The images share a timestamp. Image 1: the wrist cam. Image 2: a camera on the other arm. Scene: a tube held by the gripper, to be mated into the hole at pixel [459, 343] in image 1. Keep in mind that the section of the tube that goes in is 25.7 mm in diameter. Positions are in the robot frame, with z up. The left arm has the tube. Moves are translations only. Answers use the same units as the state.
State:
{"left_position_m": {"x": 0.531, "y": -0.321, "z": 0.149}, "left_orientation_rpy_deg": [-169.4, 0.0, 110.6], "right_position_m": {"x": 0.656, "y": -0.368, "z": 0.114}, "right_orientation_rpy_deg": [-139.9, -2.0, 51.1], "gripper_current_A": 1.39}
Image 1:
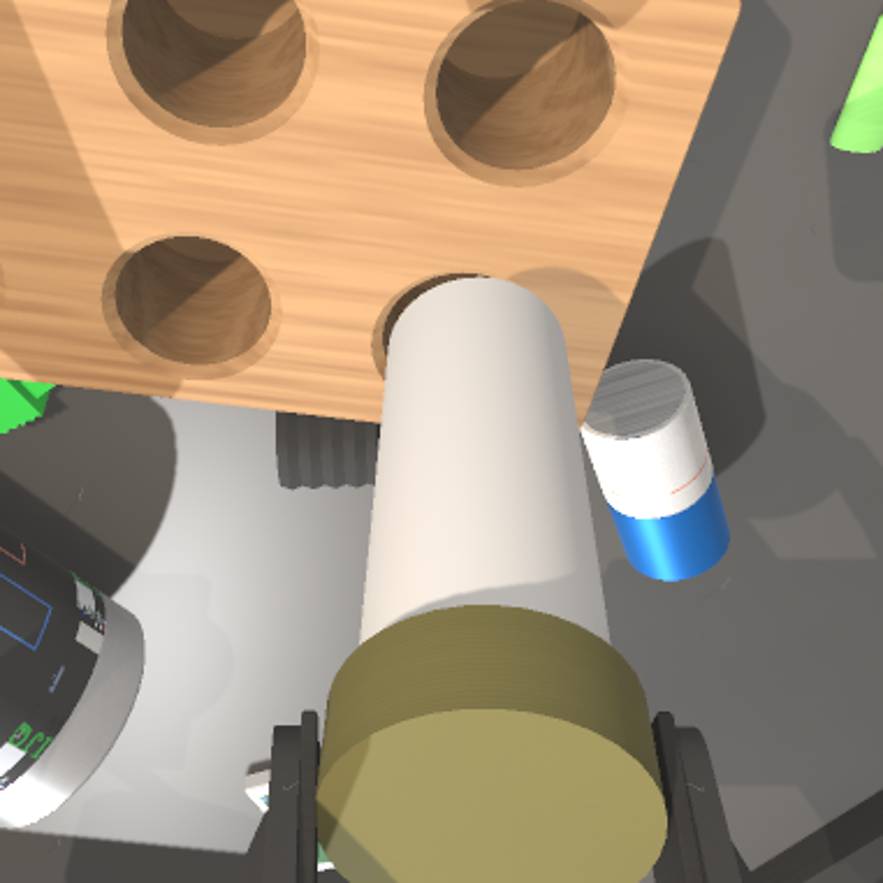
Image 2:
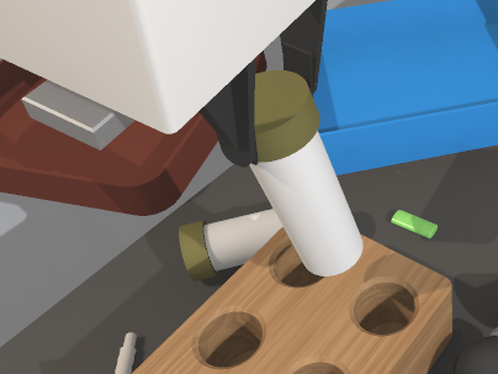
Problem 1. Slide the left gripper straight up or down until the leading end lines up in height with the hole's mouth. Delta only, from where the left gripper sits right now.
{"x": 0.000, "y": 0.000, "z": -0.029}
